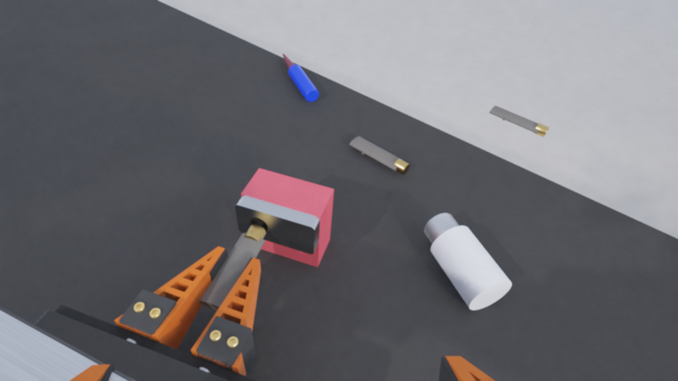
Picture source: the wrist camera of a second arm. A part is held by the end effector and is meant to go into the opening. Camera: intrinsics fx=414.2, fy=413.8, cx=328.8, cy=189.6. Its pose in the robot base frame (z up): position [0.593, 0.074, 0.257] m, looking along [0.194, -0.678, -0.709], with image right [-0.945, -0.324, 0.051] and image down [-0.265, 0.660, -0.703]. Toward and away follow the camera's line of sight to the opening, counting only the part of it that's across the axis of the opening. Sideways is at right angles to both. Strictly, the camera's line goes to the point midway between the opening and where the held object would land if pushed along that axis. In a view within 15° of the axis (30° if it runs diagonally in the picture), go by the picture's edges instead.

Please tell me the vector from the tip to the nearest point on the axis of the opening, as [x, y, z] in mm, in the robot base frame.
[0.5, 0.0, 2.1]
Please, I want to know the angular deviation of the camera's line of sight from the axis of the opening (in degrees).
56
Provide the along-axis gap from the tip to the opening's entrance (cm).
0.20
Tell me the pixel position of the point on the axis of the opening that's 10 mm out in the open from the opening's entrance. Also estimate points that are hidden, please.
(250, 237)
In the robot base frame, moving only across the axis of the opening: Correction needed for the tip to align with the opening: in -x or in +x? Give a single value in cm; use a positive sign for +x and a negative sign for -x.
+0.05
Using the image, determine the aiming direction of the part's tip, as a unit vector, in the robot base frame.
[0.00, -1.00, 0.00]
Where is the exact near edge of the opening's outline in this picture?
(261, 220)
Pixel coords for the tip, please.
(258, 229)
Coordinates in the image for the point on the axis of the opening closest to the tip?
(257, 227)
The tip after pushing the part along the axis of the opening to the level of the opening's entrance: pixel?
(259, 227)
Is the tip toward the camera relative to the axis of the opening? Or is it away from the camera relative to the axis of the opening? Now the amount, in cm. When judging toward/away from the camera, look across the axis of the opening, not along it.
0.17 cm away
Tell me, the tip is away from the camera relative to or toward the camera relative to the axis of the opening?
Away
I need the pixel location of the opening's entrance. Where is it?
(258, 224)
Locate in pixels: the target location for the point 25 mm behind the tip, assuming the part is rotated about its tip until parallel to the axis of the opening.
(237, 264)
